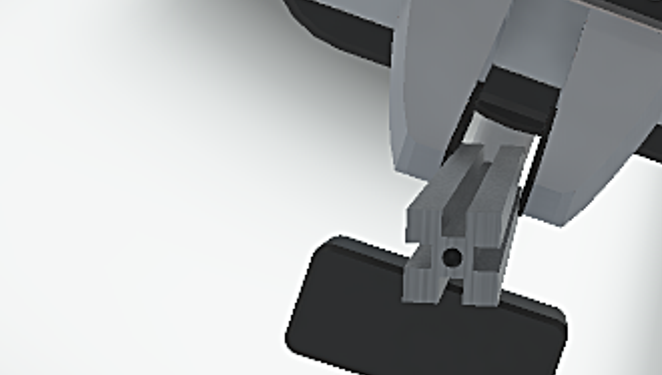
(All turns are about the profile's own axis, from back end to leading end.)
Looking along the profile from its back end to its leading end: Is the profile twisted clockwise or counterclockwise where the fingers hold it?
Clockwise
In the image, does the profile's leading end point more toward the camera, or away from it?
Toward
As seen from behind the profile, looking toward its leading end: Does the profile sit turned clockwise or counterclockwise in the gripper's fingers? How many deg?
Clockwise, 16°
